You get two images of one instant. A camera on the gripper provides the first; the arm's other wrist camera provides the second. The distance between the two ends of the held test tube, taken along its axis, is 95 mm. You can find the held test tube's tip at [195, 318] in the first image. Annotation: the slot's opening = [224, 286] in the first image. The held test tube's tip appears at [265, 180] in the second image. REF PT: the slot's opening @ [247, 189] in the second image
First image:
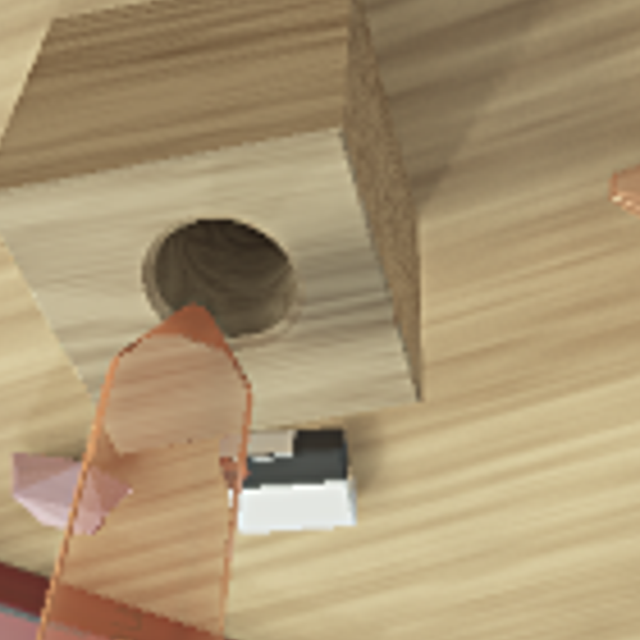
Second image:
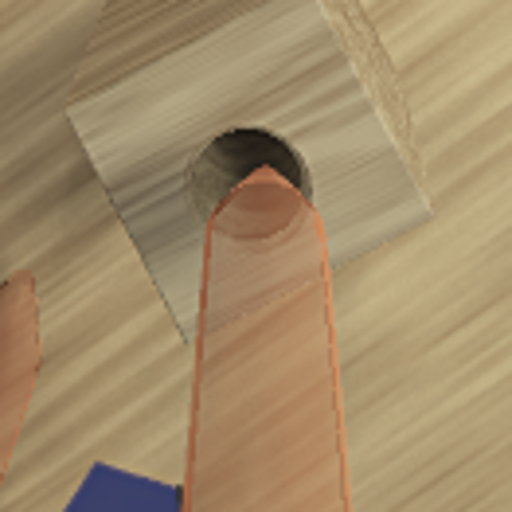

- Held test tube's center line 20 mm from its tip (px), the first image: [173, 429]
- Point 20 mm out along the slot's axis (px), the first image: [207, 392]
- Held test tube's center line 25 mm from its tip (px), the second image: [265, 299]
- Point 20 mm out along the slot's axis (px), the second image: [243, 279]
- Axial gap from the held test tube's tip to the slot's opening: 3.3 mm
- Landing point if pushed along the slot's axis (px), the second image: [265, 167]
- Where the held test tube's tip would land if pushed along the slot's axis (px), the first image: [198, 302]
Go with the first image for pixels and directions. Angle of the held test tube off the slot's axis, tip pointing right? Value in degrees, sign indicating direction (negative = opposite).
+0.5
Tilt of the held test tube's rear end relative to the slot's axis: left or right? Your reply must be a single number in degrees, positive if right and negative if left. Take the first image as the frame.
-0.5
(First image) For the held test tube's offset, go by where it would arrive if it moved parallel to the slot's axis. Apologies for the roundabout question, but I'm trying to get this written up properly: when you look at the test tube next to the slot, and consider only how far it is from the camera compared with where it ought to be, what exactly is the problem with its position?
It's too far from the camera
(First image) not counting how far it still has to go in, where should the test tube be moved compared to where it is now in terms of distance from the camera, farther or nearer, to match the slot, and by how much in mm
nearer, 3.2 mm
